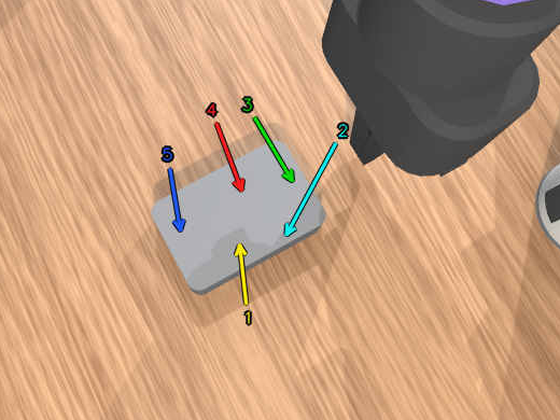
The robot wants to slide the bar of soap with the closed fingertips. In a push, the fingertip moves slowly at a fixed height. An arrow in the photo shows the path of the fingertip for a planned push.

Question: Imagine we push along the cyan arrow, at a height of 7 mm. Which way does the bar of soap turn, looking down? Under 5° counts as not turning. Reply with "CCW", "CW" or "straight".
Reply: CW
